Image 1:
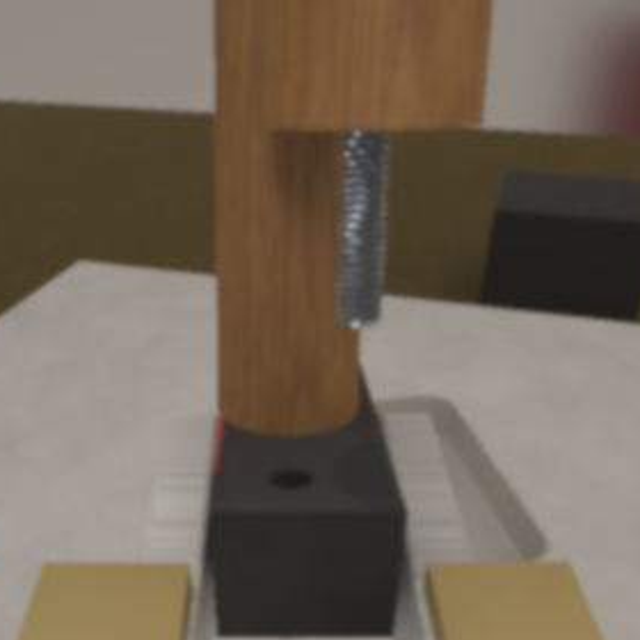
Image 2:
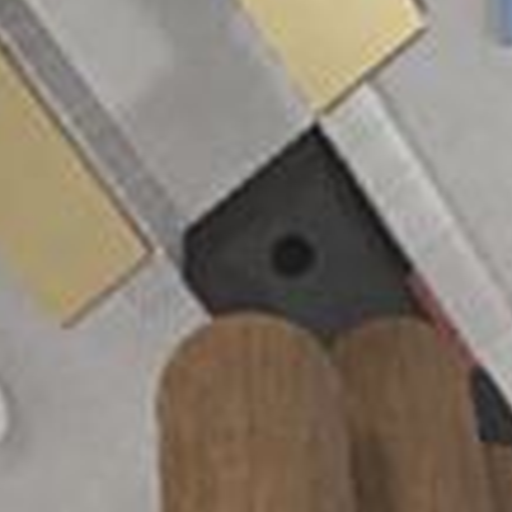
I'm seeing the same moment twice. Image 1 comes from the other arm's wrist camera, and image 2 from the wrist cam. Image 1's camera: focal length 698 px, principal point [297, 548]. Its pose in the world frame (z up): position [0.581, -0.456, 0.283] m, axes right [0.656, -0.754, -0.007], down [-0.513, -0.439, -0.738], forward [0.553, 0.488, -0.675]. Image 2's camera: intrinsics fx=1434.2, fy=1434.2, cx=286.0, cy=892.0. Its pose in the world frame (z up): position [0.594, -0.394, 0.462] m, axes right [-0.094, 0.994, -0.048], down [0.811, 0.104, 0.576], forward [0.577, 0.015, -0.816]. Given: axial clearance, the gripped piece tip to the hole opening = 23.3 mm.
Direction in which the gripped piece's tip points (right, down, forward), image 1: [0.01, 0.84, 0.55]
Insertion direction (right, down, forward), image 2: [-0.03, -0.69, 0.72]
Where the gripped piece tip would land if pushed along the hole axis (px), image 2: [244, 284]
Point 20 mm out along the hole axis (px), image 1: [292, 343]
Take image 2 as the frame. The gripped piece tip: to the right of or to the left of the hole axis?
Left
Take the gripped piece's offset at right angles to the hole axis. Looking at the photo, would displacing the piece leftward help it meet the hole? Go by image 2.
No
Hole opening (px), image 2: [292, 257]
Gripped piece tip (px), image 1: [358, 321]
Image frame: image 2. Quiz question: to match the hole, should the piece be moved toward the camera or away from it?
Toward it
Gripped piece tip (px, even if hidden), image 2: [245, 344]
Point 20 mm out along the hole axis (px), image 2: [296, 307]
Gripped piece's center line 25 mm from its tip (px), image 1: [367, 91]
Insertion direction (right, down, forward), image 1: [-0.02, 0.84, 0.55]
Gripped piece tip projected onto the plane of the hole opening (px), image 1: [348, 481]
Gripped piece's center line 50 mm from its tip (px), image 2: [256, 506]
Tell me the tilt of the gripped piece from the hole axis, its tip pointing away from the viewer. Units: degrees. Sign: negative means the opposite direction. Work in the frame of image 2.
0.9
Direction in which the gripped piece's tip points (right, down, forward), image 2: [-0.05, -0.68, 0.74]
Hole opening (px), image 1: [290, 477]
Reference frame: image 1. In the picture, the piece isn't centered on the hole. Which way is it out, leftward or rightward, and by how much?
Rightward, 9 mm
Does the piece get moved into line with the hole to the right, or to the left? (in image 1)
left
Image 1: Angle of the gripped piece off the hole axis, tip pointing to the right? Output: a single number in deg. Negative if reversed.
1.5
